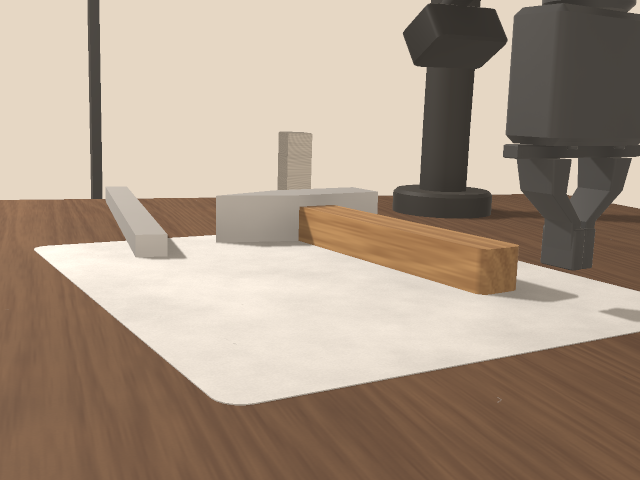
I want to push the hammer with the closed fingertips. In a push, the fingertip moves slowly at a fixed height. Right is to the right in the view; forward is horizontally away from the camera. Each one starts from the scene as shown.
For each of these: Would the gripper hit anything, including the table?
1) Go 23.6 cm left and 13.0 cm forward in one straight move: Yes
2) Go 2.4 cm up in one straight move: No
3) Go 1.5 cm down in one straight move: No
